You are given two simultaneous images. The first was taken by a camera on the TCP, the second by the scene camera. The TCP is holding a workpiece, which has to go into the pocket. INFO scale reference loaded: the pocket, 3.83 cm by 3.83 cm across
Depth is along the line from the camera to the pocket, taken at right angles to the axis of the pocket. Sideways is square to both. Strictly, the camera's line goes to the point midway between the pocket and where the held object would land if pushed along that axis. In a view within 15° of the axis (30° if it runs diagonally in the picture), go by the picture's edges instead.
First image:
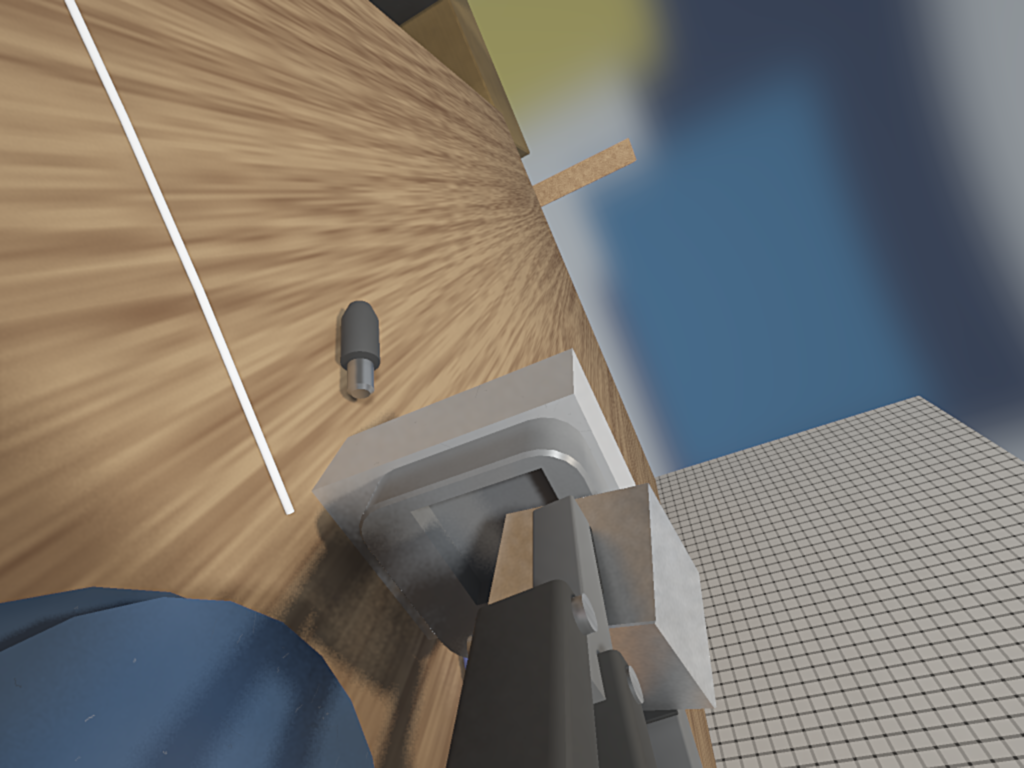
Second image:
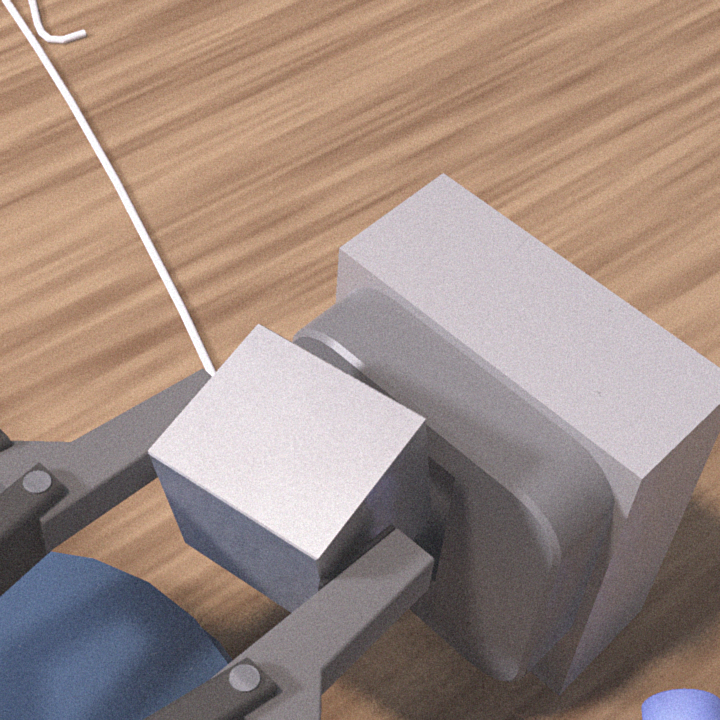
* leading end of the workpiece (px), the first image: (603, 542)
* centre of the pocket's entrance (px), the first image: (506, 542)
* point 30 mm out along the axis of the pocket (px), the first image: (492, 642)
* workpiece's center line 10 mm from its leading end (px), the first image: (602, 580)
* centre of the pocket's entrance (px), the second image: (372, 472)
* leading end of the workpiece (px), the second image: (348, 420)
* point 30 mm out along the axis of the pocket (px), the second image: (260, 565)
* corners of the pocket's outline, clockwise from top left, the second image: (306, 356), (455, 477), (435, 582), (301, 467)
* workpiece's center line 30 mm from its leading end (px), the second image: (245, 549)
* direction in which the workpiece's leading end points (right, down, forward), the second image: [0.58, -0.71, 0.40]
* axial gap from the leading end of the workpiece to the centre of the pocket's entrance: 9.1 mm
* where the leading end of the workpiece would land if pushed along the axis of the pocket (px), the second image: (384, 392)
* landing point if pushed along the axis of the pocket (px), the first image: (601, 516)
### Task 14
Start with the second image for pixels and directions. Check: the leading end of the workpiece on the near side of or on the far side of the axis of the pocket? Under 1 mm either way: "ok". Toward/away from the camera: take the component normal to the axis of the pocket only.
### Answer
near side
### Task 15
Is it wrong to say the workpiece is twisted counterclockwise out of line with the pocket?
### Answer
No
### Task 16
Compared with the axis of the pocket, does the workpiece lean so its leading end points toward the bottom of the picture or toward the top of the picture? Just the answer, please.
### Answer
up
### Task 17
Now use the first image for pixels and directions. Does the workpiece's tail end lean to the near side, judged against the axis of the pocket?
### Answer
no
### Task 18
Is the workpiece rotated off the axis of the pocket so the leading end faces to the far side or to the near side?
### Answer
near side
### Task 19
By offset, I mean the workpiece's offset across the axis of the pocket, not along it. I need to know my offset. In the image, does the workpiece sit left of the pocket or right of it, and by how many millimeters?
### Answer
Right of it, 24.7 mm
